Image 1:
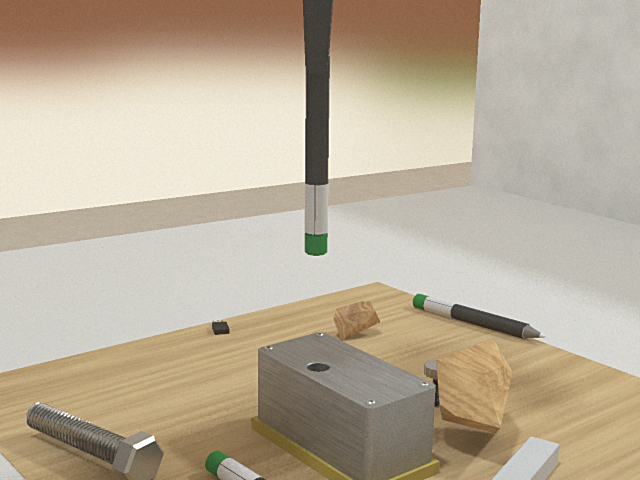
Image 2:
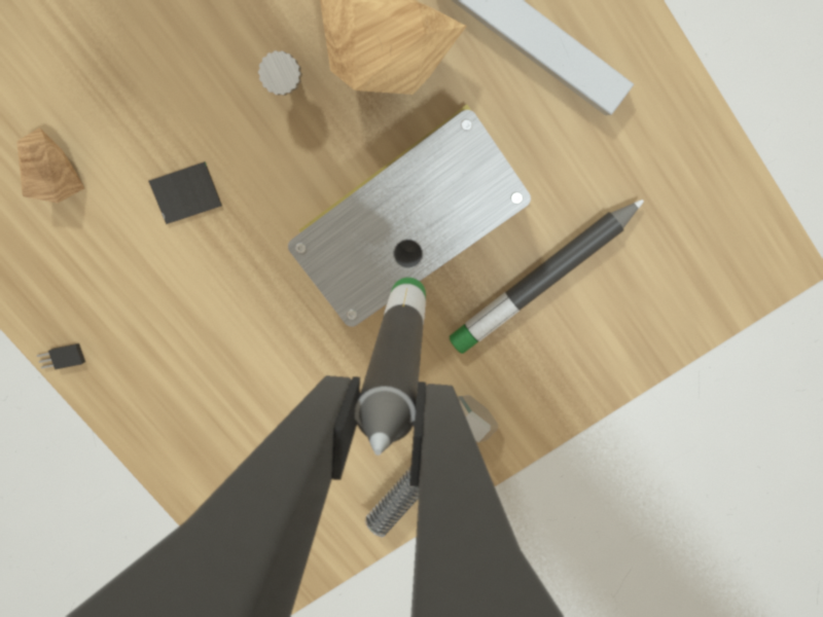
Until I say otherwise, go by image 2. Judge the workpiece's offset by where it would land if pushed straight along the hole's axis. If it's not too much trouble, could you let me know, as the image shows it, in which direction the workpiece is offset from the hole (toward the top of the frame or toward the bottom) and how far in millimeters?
Toward the bottom of the frame, 2 mm
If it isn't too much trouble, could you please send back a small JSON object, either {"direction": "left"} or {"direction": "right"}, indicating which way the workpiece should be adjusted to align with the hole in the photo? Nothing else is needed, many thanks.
{"direction": "left"}
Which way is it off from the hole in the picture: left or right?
Right
